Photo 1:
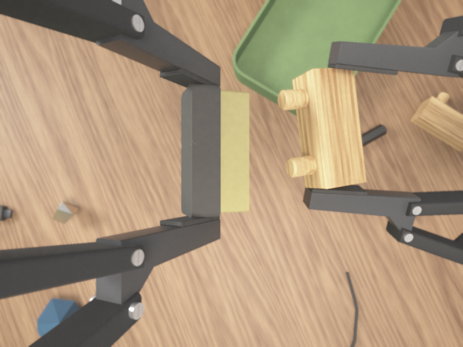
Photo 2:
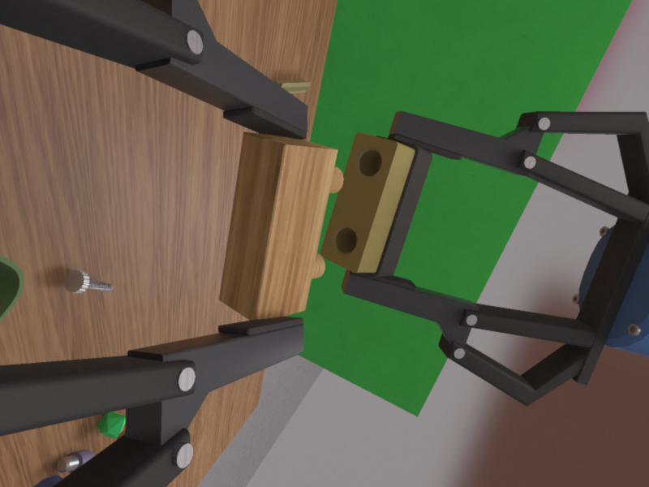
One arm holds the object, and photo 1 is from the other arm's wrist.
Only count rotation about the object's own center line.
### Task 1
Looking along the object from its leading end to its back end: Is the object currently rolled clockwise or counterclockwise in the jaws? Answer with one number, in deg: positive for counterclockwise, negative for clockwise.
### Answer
20
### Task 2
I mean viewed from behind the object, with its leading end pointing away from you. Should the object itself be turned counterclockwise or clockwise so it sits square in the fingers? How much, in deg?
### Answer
20 degrees counterclockwise
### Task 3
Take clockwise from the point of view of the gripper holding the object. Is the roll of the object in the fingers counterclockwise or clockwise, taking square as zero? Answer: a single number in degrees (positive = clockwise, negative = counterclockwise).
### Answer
20
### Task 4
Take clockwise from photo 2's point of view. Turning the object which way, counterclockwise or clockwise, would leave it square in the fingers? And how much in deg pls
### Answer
20 degrees counterclockwise
